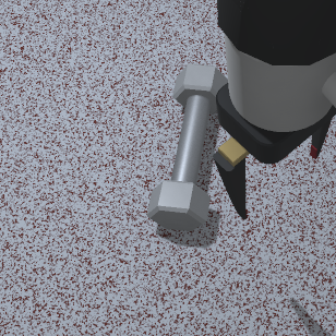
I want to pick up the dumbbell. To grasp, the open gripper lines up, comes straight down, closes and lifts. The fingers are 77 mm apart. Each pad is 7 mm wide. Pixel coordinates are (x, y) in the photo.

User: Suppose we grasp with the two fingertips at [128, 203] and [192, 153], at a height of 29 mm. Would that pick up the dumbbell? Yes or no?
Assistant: No
